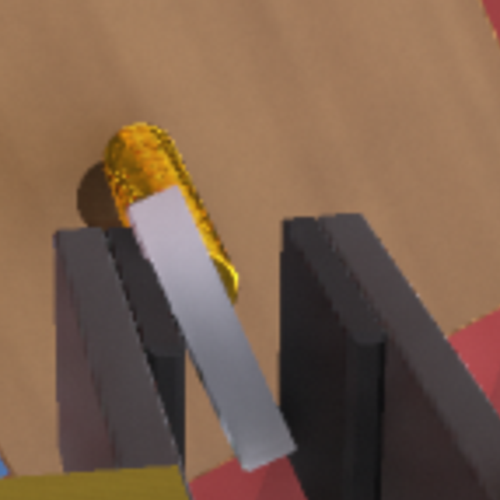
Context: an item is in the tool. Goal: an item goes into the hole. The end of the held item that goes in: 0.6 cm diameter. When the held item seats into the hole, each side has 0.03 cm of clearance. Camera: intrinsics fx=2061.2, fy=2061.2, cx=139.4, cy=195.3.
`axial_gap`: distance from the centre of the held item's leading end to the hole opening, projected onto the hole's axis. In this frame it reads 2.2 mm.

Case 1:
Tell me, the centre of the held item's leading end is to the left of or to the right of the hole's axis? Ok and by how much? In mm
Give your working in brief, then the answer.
Leading end at (139, 158), hole at (117, 197)
Gap along the axis ≈ 2.2 mm
Pushed straight in, it lands at (133, 154)
Its miss has a component of 15.9 px right
Scale that way ≈ 12.31 px/mm
Offset = 15.9 / 12.31 = 1.3 mm
Final answer: Right, 1.3 mm
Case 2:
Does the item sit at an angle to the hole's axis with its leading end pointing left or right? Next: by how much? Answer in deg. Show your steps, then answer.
Leading end at (139, 158)
30 mm back along its center line: (201, 306)
If it were straight, that would be at (245, 227)
The difference has a component of 40.9 px left
At about 14.99 px/mm, that's 40.9 / 14.99 = 2.7 mm
Its tail end leans asin(2.7 / 30) = 5° that way, so its leading end points right
Final answer: Right, 5°
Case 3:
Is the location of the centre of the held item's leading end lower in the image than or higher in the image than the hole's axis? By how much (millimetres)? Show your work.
Leading end at (139, 158), hole at (117, 197)
Gap along the axis ≈ 2.2 mm
Pushed straight in, it lands at (133, 154)
Its miss has a component of 43.2 px toward the top of the picture
Scale that way ≈ 12.44 px/mm
Offset = 43.2 / 12.44 = 3.5 mm
Final answer: Higher, 3.5 mm
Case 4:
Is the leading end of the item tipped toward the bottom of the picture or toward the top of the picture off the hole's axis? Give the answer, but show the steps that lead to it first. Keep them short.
Leading end at (139, 158)
30 mm back along its center line: (201, 306)
If it were straight, that would be at (245, 227)
The difference has a component of 77.9 px toward the bottom of the picture
At about 15.19 px/mm, that's 77.9 / 15.19 = 5.1 mm
Its tail end leans asin(5.1 / 30) = 10° that way, so its leading end points toward the top of the picture
Final answer: Up
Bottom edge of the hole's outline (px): (117, 238)
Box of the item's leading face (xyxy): [102, 123, 175, 192]
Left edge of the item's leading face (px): (102, 158)
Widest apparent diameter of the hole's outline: 83 px
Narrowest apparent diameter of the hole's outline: 79 px
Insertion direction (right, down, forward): [-0.23, -0.17, 0.96]
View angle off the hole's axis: 16°
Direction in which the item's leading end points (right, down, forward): [-0.13, -0.34, 0.93]
